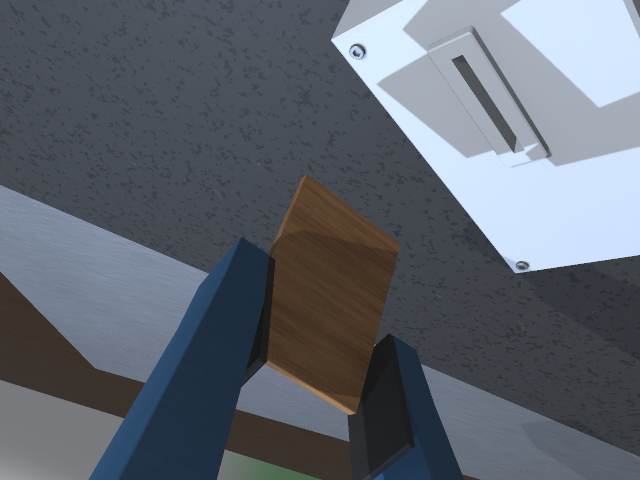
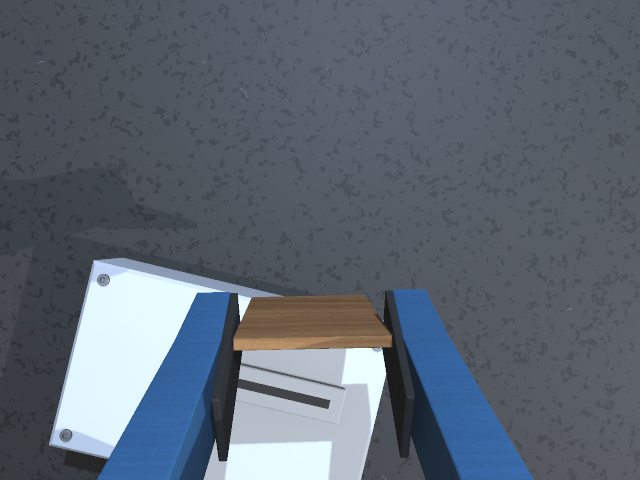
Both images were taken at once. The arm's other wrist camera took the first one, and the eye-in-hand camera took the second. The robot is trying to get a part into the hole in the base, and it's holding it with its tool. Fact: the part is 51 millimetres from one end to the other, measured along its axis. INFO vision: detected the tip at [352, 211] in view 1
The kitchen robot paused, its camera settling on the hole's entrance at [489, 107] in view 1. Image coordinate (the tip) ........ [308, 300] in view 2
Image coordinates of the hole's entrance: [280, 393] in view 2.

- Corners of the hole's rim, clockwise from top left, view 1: [451, 59], [462, 54], [525, 150], [514, 153]
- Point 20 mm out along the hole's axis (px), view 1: [477, 162]
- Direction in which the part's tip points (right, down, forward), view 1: [0.28, -0.75, 0.61]
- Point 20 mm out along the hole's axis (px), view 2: [277, 410]
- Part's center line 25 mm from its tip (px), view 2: [310, 317]
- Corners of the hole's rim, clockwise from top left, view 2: [233, 377], [330, 400], [328, 409], [231, 386]
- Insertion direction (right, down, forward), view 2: [-0.02, 0.00, 1.00]
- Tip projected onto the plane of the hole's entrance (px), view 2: [308, 292]
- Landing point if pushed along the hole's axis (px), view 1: [377, 143]

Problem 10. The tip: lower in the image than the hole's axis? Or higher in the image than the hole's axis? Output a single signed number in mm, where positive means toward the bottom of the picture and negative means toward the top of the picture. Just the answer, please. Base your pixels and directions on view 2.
-34.5

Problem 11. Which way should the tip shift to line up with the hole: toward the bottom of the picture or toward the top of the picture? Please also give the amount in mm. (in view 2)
Down, 34.5 mm

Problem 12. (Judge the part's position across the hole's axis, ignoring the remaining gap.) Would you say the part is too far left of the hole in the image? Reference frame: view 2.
No

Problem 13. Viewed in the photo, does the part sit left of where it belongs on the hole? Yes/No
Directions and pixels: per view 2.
No

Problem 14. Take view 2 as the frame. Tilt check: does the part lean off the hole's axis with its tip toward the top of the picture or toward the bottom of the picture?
Up

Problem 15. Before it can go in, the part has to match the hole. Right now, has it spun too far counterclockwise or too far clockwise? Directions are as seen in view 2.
counterclockwise

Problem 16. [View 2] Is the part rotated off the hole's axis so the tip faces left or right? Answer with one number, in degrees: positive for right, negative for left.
-1

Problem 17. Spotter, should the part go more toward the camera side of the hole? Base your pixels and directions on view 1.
Yes

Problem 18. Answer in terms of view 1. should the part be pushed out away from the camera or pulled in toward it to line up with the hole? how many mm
pulled in toward the camera, 23.9 mm

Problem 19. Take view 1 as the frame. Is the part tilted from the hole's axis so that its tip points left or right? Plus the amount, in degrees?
Left, 1 deg
